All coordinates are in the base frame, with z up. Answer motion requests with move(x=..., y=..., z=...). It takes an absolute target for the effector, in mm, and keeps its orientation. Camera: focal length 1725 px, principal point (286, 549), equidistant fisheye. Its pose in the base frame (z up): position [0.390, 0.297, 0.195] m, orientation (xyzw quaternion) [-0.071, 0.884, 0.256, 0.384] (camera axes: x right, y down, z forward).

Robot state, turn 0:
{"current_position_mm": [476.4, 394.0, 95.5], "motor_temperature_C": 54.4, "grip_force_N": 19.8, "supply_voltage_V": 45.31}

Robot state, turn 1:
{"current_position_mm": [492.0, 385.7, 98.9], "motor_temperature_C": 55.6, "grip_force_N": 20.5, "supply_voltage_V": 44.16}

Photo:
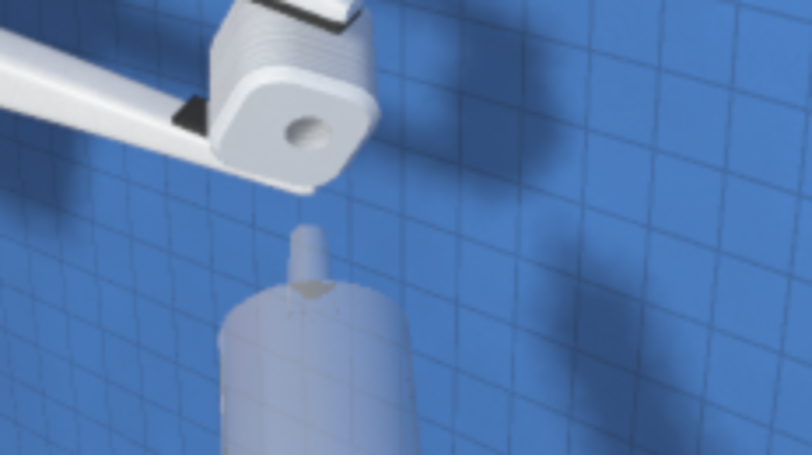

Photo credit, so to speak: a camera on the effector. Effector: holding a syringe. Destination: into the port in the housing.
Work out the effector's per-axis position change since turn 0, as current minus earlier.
[15.6, -8.3, 3.4]

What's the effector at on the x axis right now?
492.0

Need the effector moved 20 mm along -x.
move(x=472.0, y=385.7, z=98.9)

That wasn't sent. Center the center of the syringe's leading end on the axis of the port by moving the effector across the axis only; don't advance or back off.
move(x=491.0, y=383.9, z=99.4)
